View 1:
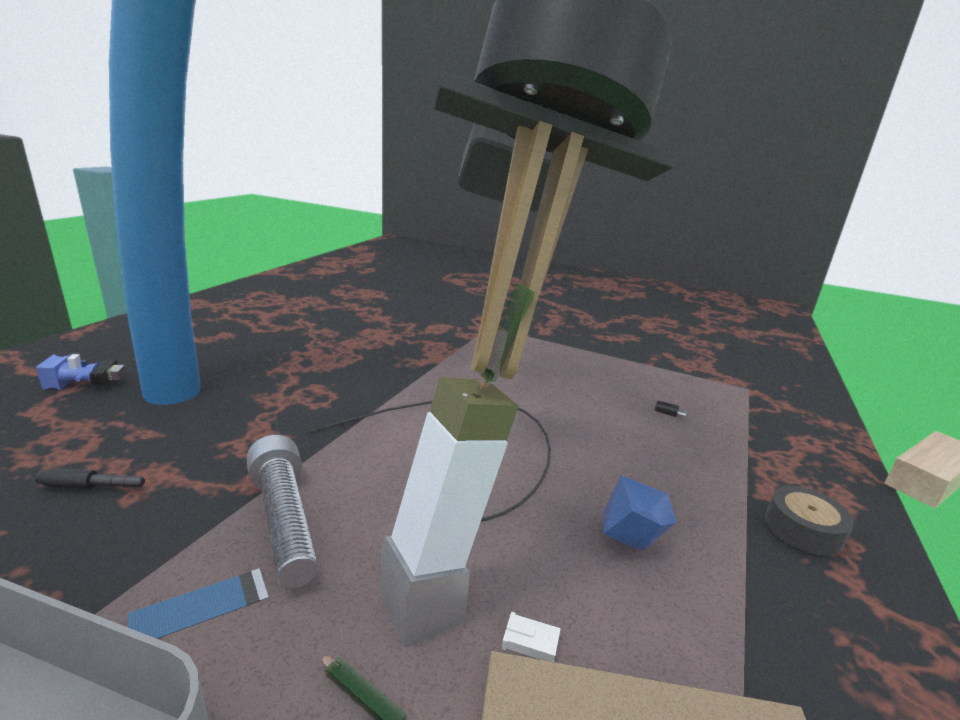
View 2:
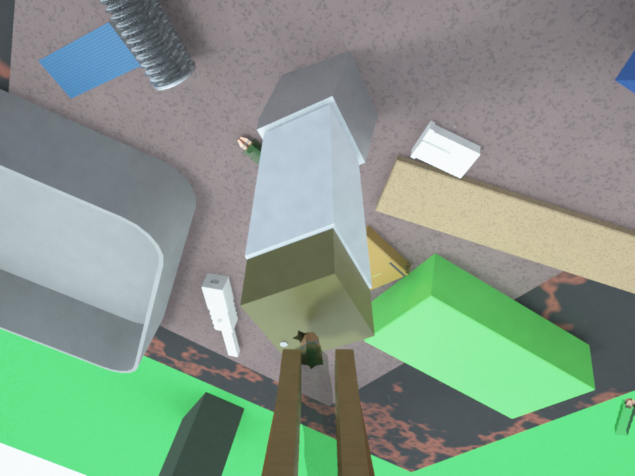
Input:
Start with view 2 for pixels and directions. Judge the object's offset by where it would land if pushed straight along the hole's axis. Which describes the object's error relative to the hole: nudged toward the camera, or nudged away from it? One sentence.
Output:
It's nudged toward the camera.

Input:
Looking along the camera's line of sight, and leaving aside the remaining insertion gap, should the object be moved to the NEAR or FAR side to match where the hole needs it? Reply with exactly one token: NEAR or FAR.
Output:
FAR

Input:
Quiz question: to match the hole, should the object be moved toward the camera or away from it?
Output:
Away from it

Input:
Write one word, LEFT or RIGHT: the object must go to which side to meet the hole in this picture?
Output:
LEFT

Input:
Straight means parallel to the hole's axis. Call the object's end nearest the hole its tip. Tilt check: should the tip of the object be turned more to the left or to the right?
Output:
right

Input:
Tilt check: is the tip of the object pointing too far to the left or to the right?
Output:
left
